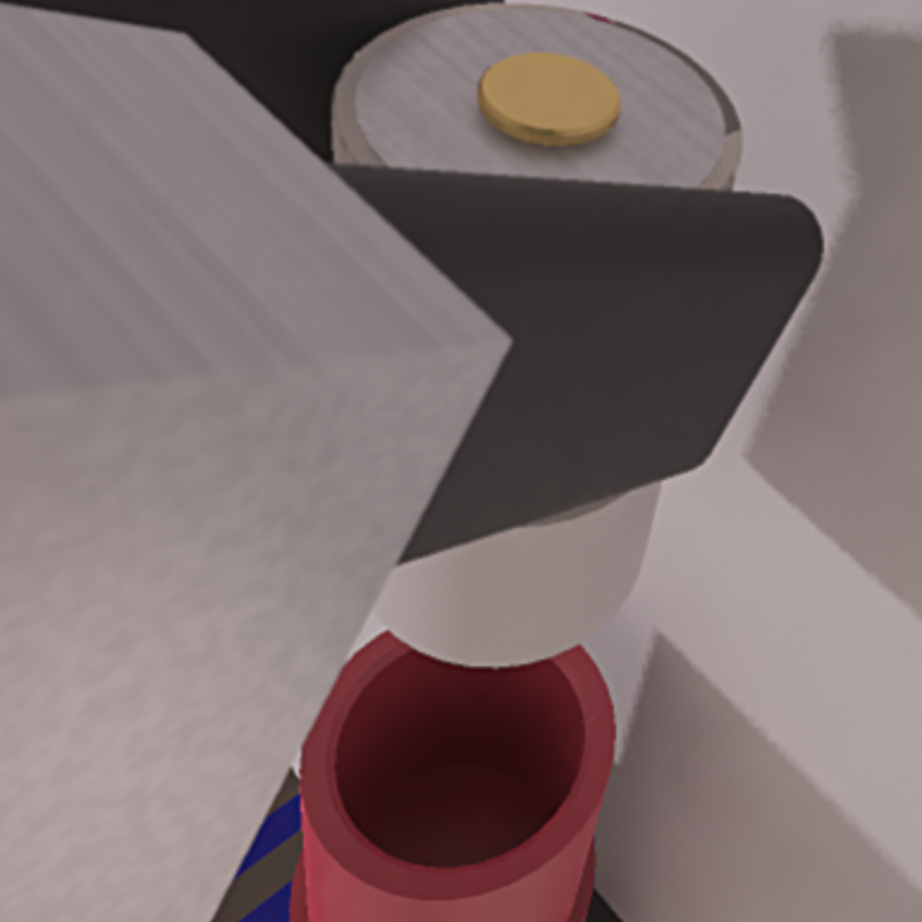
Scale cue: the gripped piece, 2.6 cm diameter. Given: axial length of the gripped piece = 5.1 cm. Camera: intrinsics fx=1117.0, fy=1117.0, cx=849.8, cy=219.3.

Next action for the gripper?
Swing the gripped piece's rear end 2.3 degrees away from the camera, pivoting on its tip. Move the gripped piece 1.6 mm left and 0.7 mm toward the camera. Then push it straight in.
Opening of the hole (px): [465, 737]
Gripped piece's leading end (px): [505, 536]
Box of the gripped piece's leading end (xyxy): [355, 425, 645, 668]
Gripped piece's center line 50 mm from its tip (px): [549, 105]
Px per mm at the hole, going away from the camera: 8.9
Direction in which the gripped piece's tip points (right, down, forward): [-0.25, 0.74, 0.62]
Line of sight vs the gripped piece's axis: 33.0 degrees
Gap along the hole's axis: 36.6 mm
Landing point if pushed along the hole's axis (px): [480, 731]
